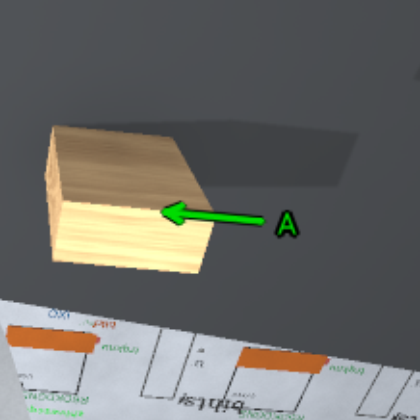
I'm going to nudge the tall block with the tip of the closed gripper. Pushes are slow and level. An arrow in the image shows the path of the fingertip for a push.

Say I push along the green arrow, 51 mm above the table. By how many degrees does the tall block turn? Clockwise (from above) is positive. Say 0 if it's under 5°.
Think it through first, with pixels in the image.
The push goes from (261, 221) to (165, 212).
In the image, it goes mostly left.
The center of mass is at (118, 192). Projected to the push's height, it's at (122, 204).
The push's line passes through the center of mass.
Pushing left, through the center of mass, slides it with almost no turn.
Answer: 0
